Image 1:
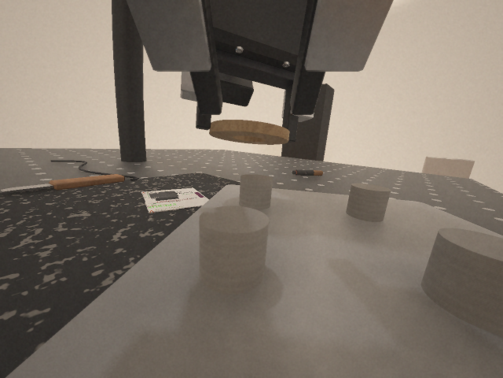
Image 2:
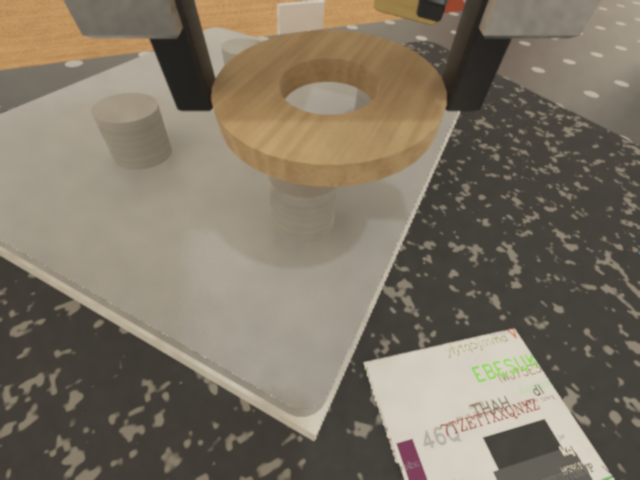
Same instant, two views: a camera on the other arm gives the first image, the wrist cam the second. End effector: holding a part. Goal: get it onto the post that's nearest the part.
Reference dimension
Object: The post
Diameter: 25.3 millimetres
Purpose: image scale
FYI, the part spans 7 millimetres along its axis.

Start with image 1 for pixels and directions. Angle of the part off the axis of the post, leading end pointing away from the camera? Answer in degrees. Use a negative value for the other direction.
-8
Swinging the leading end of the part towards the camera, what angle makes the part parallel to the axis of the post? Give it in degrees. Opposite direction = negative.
-8
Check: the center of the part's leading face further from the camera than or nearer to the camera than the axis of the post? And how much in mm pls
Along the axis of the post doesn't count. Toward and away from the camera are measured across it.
4.4 mm further
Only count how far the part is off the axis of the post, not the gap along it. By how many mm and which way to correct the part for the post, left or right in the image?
7.8 mm right
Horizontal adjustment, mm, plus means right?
7.8 mm
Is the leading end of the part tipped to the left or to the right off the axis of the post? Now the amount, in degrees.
1° left
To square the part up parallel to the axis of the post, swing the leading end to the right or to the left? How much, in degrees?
1° right
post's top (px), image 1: [256, 177]
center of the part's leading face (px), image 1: [249, 139]
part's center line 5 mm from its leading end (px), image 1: [249, 132]
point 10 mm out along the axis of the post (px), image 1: [257, 164]
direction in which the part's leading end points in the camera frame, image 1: [-0.09, 0.99, 0.12]
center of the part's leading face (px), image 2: [328, 107]
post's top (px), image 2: [304, 173]
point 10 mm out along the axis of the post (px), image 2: [305, 149]
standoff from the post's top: 28.4 mm
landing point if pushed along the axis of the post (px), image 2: [320, 187]
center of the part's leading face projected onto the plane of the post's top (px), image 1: [246, 175]
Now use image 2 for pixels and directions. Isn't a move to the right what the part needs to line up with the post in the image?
No
